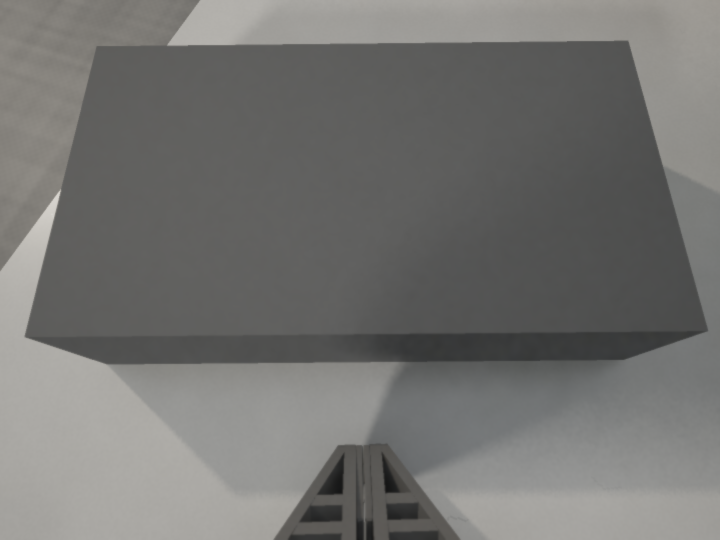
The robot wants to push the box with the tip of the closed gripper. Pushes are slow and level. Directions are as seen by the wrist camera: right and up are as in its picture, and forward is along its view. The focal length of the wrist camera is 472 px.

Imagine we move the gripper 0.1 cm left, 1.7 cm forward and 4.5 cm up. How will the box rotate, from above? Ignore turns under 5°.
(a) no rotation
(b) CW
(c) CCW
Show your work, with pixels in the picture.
The push goes from (363, 470) to (360, 255).
In the picture, it goes mostly up.
The center of mass is at (363, 205). Projected to the push's height, it's at (363, 222).
The push's line passes through the center of mass.
Pushing up, through the center of mass, slides it with almost no turn.
Answer: a
